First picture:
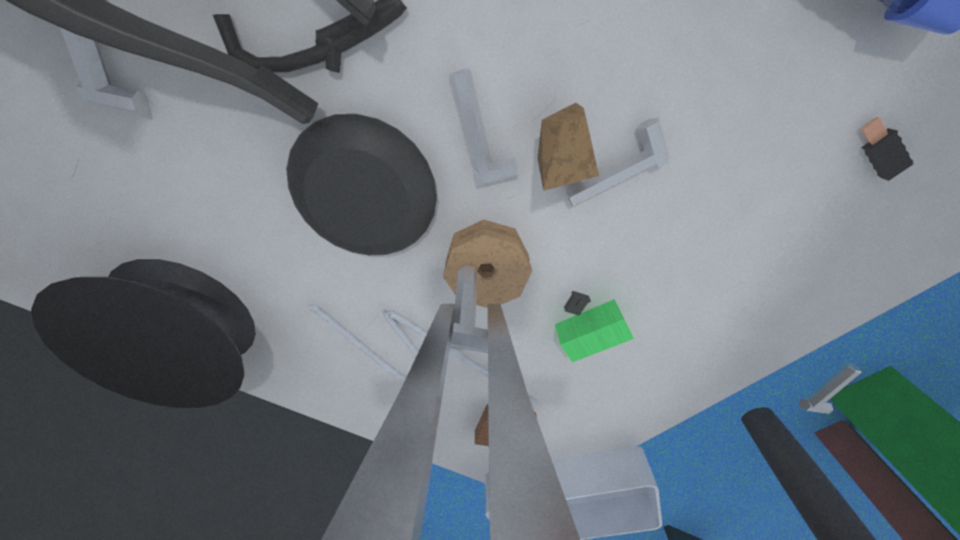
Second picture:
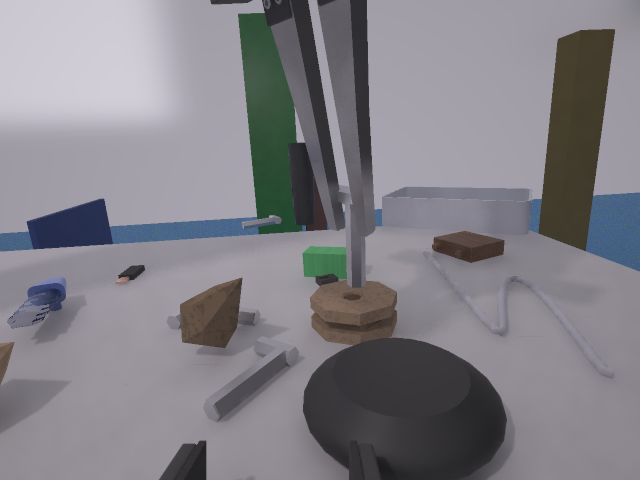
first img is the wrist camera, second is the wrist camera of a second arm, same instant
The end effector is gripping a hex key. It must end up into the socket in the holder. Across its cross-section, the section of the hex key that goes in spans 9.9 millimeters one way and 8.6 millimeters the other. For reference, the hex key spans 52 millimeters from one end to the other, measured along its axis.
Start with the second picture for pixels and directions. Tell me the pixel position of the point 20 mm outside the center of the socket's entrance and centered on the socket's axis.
(351, 262)
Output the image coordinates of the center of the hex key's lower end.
(356, 285)
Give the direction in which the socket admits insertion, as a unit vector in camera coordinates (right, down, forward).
[0.05, 0.97, 0.26]
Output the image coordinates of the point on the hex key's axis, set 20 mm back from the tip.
(355, 249)
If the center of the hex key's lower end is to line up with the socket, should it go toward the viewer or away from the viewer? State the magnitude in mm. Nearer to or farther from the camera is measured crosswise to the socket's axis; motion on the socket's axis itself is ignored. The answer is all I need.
11.7 mm away
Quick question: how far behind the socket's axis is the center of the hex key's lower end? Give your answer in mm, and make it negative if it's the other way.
-11.7
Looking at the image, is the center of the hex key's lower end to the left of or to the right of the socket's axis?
right
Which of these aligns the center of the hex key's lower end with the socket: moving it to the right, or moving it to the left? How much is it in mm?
2.4 mm left
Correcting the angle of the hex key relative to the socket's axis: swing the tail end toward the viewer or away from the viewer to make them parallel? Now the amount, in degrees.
1 degree away
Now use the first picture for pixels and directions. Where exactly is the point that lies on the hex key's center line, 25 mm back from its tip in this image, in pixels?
(465, 302)
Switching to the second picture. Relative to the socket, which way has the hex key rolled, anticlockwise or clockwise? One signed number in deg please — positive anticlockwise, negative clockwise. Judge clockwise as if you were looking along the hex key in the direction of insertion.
-20
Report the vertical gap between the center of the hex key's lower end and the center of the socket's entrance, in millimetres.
11.0
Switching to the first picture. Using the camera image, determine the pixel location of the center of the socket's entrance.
(486, 271)
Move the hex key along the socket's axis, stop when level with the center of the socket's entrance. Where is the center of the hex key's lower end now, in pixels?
(468, 261)
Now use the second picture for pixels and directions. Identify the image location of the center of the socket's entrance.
(352, 295)
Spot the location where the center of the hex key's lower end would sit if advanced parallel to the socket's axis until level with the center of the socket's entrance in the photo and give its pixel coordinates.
(357, 304)
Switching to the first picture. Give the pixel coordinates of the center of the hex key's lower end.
(467, 272)
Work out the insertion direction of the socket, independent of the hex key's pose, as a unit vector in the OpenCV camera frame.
[-0.01, -0.57, 0.82]
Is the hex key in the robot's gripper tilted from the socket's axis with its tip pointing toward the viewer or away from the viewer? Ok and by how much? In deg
0 degrees
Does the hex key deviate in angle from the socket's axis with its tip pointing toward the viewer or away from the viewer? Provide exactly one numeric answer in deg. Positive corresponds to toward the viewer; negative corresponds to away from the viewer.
0
